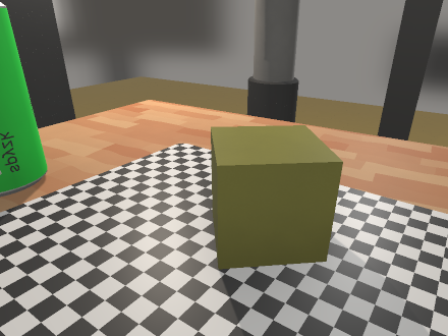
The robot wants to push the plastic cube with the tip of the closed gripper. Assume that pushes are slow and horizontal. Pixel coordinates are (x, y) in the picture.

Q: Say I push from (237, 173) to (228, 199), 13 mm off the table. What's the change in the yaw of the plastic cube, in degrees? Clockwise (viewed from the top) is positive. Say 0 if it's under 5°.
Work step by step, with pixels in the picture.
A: In the picture, it goes mostly down.
The center of mass is at (265, 190). Projected to the push's height, it's at (264, 214).
The push's line passes left of the center of mass.
Pushing down, left of the center of mass, turns it counterclockwise.
Answer: -21
